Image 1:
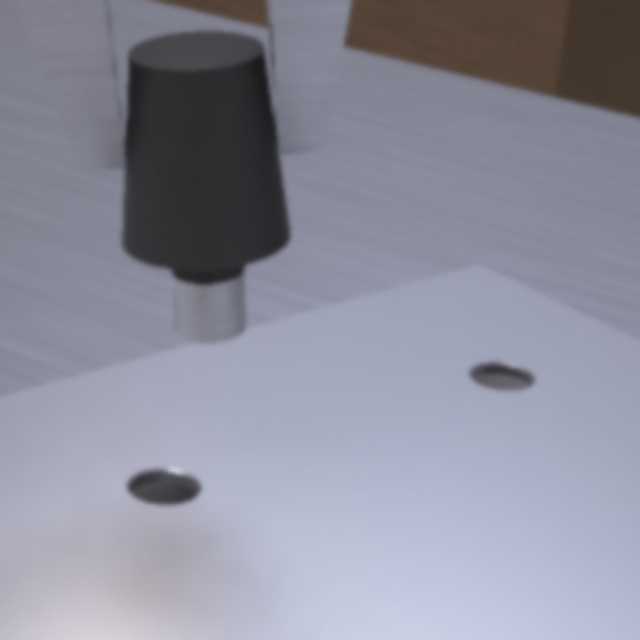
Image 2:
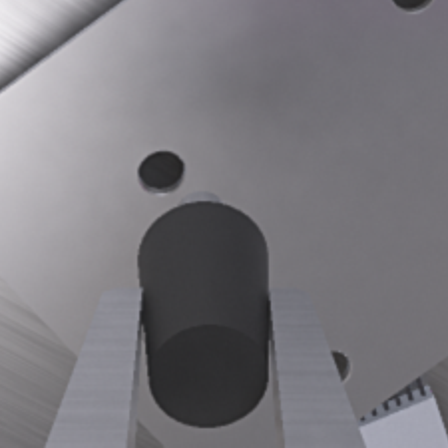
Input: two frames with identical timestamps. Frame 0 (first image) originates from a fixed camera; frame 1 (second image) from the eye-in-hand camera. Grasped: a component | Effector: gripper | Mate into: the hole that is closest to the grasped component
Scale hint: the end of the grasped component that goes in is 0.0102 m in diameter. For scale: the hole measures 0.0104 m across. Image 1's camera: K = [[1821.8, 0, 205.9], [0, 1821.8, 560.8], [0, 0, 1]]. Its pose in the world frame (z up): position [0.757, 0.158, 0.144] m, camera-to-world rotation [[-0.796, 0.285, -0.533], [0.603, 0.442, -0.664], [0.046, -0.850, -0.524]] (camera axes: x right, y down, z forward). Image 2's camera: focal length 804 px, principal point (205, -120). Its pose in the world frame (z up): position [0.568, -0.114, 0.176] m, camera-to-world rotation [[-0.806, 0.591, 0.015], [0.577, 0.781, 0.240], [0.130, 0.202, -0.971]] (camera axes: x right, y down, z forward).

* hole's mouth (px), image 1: (164, 486)
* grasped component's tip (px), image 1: (211, 329)
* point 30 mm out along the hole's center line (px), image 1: (171, 295)
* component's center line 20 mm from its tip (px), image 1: (203, 194)
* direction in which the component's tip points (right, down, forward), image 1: [0.05, 0.85, 0.52]
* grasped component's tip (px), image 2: (201, 213)
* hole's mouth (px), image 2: (162, 173)
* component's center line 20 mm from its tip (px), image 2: (204, 284)
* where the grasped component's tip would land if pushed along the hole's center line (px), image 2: (188, 151)
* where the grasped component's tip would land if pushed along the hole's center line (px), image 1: (203, 471)

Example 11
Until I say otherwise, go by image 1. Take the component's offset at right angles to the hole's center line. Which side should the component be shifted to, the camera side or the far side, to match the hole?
The camera side, 5.2 mm.

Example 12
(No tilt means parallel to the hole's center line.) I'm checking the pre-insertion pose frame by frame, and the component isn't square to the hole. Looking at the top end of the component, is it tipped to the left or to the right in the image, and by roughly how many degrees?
To the left, about 5°

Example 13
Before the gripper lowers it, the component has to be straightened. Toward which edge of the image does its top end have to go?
Right
